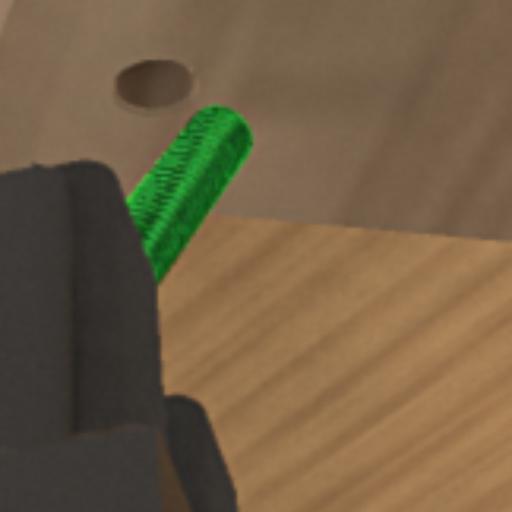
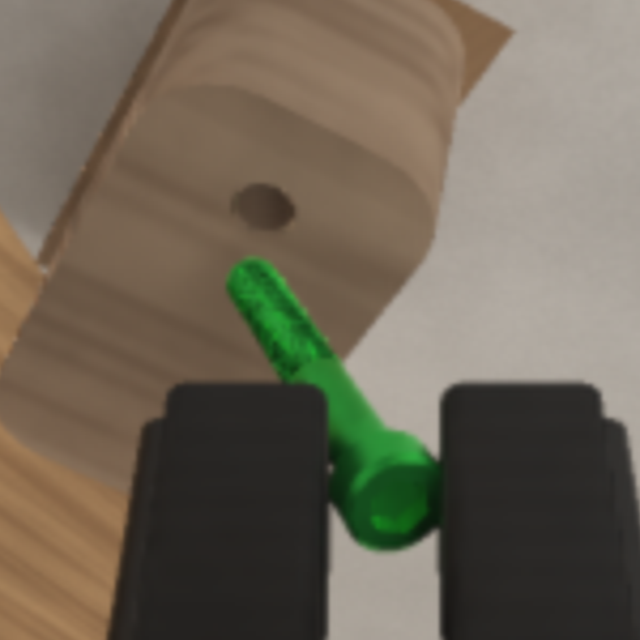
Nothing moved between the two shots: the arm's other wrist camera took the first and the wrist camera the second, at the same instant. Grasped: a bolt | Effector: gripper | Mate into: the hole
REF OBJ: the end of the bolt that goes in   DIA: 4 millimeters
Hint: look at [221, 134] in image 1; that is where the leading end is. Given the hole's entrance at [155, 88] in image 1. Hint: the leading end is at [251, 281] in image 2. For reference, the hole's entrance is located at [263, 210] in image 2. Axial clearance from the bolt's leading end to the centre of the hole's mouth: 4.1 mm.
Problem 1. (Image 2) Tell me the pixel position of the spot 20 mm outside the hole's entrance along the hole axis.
[199, 411]
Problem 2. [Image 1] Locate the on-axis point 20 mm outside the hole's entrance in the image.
[184, 391]
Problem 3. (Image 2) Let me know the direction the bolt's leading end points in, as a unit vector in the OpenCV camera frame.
[-0.33, -0.31, 0.89]
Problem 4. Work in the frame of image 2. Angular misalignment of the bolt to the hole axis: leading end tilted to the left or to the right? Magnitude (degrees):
Left, 20°
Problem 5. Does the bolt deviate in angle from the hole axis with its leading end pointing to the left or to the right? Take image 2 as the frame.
Left
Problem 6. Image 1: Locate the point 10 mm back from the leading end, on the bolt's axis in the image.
[157, 221]
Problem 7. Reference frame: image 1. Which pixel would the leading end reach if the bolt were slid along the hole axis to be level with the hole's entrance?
[215, 78]
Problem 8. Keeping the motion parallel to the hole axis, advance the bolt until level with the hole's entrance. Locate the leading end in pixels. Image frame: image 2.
[262, 244]
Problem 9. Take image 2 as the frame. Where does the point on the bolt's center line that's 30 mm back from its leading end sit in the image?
[383, 482]
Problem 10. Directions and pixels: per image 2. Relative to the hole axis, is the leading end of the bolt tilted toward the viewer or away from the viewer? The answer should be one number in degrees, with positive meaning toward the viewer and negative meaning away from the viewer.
-28
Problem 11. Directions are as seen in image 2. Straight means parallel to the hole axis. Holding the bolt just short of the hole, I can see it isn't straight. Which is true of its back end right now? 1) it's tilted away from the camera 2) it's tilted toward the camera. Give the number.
2
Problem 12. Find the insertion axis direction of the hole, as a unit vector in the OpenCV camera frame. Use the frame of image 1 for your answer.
[-0.03, -0.74, 0.67]
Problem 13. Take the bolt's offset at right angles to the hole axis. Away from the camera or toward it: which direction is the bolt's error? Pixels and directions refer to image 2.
Away from the camera.
